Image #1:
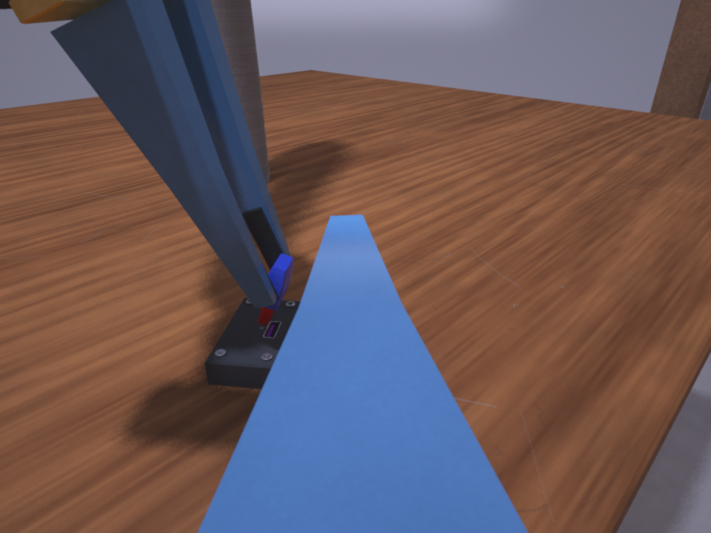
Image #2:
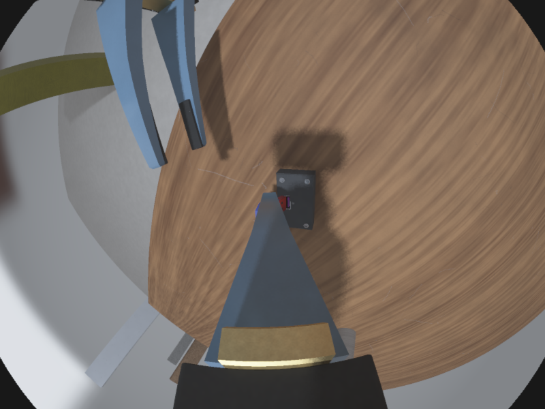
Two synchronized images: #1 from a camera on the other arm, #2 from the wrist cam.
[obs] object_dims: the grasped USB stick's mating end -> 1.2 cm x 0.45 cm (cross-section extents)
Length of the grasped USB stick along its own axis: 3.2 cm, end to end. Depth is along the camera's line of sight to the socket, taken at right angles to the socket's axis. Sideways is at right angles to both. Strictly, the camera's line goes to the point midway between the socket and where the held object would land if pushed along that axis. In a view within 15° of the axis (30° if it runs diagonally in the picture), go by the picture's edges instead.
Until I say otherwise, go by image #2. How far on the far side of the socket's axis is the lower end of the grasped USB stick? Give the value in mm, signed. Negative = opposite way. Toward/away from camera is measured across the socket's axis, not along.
-5

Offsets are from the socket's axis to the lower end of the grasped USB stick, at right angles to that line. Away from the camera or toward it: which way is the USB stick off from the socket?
toward

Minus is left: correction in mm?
2 mm

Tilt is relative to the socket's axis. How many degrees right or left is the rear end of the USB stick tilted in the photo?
18° left.

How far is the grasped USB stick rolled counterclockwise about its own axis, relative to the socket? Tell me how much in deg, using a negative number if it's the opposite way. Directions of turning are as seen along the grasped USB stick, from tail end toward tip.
-1

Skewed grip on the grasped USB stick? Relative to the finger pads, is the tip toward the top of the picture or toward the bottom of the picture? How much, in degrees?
Hard to tell from this view: somewhere between 27 deg up and 27 deg down. I'd look again from closer, or from another side.
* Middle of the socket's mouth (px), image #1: (272, 329)
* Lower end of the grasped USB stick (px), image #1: (266, 317)
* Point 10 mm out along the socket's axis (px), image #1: (270, 312)
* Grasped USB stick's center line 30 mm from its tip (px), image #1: (282, 264)
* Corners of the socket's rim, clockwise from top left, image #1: (270, 321), (280, 322), (273, 337), (263, 336)
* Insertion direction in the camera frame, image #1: [0.01, 0.88, 0.48]
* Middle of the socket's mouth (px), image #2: (287, 202)
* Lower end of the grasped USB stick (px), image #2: (283, 202)
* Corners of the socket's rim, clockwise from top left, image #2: (284, 195), (289, 196), (290, 209), (284, 208)
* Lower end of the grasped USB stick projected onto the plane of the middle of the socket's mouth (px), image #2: (287, 196)
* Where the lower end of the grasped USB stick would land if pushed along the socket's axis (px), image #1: (268, 336)

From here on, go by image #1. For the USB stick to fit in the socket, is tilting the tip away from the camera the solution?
No

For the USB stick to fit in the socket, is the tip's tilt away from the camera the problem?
Yes

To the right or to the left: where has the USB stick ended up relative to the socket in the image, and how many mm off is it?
To the left, 2 mm

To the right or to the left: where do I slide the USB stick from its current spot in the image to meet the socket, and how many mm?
To the right, 2 mm
